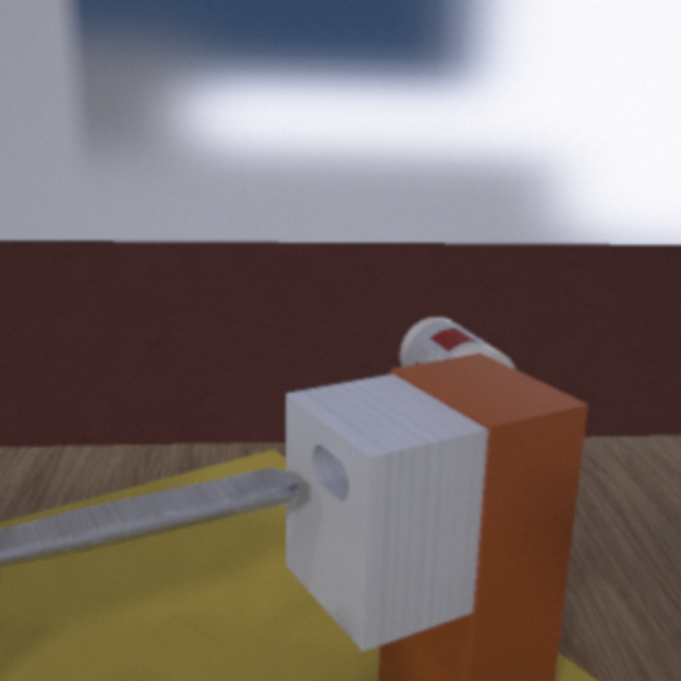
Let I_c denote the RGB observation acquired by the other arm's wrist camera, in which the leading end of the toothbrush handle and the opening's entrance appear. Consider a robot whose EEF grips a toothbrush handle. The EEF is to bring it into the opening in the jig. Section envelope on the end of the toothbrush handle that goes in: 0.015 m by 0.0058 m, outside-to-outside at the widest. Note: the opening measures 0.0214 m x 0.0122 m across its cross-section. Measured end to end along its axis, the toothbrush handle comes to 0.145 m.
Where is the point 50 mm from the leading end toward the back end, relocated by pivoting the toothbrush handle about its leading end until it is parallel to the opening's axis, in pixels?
x=119, y=523
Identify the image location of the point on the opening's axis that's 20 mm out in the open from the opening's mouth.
x=264, y=487
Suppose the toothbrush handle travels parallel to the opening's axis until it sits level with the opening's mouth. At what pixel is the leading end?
x=314, y=477
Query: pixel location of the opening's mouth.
x=329, y=472
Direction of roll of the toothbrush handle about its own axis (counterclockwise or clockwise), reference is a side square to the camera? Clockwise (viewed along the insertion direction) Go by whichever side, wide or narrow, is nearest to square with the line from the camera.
clockwise
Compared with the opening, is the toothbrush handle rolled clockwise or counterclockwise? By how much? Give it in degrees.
clockwise, 3 degrees
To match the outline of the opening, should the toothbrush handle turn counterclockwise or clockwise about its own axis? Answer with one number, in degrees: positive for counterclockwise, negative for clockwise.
+3
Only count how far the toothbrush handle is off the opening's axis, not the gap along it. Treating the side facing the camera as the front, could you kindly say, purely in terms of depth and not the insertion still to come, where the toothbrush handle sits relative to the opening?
Behind it
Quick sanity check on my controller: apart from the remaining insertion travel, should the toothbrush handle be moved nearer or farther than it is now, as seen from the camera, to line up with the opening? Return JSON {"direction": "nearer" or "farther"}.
{"direction": "nearer"}
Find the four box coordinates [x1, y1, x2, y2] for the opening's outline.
[312, 445, 348, 500]
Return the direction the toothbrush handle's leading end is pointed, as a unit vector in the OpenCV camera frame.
[0.87, -0.13, 0.48]
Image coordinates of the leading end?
x=292, y=482
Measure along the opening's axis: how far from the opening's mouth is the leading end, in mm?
7 mm
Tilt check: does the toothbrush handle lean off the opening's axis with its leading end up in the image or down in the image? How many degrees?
down, 1 degree
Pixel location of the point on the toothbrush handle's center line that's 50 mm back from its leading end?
x=118, y=521
